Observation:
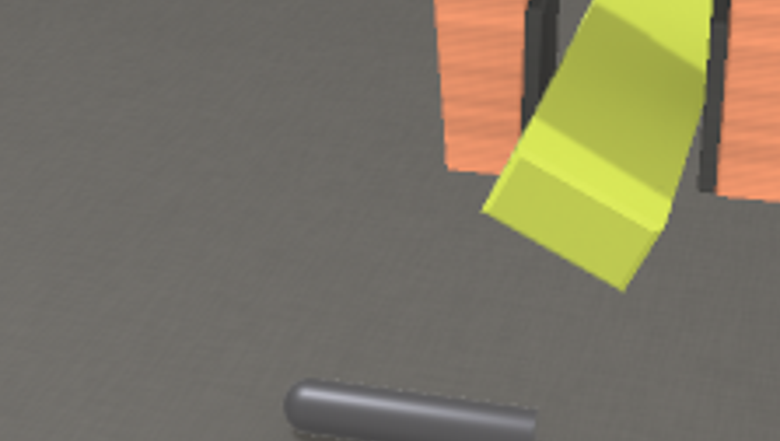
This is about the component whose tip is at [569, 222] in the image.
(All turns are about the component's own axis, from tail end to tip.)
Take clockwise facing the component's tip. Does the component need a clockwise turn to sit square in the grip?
no

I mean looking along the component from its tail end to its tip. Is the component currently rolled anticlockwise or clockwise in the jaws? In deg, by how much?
anticlockwise, 24.5 degrees

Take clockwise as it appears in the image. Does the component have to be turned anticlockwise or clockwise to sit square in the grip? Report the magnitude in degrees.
anticlockwise, 24.5 degrees

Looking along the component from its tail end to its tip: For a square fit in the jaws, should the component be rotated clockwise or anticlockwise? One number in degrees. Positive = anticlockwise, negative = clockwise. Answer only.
-24.5
